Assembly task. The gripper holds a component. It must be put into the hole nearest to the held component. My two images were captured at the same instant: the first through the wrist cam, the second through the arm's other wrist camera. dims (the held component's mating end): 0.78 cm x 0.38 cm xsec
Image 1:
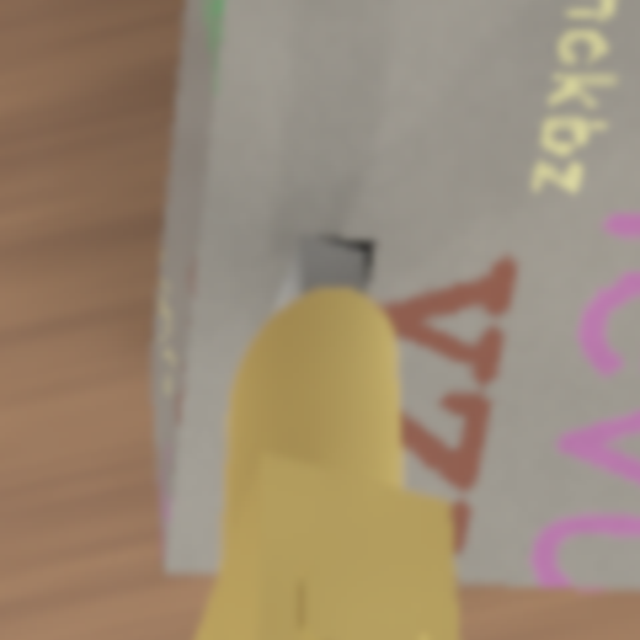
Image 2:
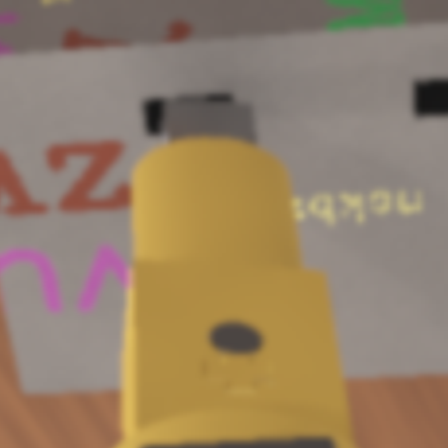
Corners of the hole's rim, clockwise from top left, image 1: (301,236), (375,240), (357,359), (286,356)
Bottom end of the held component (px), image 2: (206,117)
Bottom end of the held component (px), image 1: (312,297)
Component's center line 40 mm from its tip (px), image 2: (230,403)
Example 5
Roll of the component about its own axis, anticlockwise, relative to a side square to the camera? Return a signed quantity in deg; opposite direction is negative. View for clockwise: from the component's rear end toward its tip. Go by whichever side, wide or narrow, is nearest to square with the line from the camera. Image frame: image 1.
-17
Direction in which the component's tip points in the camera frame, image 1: [0.07, -0.56, 0.82]
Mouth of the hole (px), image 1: (330,299)
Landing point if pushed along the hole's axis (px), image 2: (206,100)
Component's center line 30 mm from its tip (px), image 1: (310,605)
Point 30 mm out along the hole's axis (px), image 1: (383,633)
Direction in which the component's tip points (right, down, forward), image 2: [0.00, -0.59, 0.81]
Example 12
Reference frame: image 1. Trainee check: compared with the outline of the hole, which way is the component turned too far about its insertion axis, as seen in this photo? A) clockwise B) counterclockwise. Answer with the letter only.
A
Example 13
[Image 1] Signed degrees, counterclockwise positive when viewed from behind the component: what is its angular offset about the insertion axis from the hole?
-11
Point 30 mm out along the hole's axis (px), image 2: (180,340)
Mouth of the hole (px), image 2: (188,114)
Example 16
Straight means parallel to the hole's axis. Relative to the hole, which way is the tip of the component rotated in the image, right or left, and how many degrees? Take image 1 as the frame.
Right, 4 degrees
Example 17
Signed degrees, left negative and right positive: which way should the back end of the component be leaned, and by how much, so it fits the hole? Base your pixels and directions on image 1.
+4°
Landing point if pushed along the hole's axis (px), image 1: (308,272)
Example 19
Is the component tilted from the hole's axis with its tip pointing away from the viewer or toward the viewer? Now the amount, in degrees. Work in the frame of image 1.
Away, 5°
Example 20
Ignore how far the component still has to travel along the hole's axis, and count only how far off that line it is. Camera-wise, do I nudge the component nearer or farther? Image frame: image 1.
farther
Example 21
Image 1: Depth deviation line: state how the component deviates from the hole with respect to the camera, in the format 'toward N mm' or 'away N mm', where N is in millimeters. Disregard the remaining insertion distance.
toward 2 mm
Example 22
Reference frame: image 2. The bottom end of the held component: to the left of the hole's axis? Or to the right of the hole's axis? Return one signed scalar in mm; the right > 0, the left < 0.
2
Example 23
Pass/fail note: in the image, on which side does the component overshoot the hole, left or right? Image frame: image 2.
Right
